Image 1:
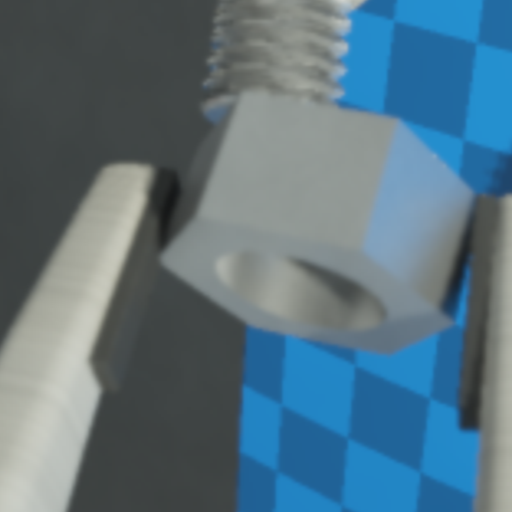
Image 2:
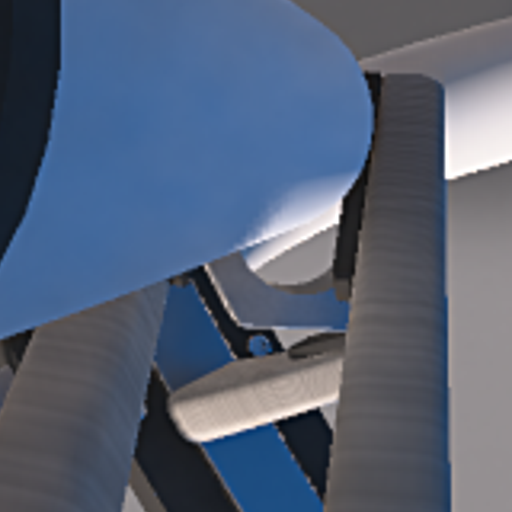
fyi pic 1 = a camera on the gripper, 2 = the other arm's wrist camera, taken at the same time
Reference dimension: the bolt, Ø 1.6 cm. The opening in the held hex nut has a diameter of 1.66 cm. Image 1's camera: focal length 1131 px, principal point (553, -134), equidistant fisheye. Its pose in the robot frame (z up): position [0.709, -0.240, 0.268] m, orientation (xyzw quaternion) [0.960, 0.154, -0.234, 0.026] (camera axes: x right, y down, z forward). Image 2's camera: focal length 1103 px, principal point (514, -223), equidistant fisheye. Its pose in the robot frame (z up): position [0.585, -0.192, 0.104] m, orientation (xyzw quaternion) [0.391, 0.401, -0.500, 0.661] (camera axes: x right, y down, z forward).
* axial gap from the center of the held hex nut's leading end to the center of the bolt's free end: 6.7 mm
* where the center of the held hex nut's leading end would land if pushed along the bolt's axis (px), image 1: (343, 107)
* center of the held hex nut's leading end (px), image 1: (336, 172)
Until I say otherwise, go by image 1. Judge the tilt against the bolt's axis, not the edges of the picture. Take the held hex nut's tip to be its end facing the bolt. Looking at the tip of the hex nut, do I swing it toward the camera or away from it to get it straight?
Toward
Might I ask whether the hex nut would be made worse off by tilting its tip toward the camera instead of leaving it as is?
No
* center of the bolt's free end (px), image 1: (269, 123)
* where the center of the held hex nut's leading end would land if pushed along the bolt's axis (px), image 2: (293, 233)
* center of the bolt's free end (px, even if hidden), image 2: (324, 125)
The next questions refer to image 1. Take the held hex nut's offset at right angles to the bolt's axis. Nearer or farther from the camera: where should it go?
farther
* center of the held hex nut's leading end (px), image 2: (303, 229)
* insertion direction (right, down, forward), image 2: [0.02, -0.32, -0.95]
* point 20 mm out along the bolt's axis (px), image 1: (250, 302)
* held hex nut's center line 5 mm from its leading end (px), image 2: (297, 227)
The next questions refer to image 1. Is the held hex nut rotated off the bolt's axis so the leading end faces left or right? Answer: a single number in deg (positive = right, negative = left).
+10
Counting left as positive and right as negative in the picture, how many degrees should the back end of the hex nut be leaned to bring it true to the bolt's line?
-10°
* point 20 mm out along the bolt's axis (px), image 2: (346, 128)
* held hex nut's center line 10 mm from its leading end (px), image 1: (310, 260)
